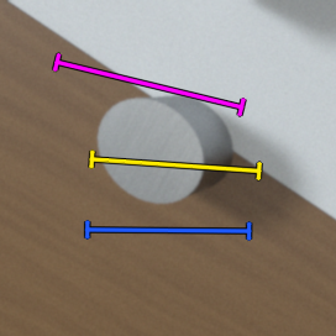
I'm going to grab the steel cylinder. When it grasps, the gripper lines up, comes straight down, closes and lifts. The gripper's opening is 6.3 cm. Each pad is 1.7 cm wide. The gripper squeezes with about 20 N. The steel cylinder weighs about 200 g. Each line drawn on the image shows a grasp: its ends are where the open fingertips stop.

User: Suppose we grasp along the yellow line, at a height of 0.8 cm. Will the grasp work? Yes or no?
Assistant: Yes
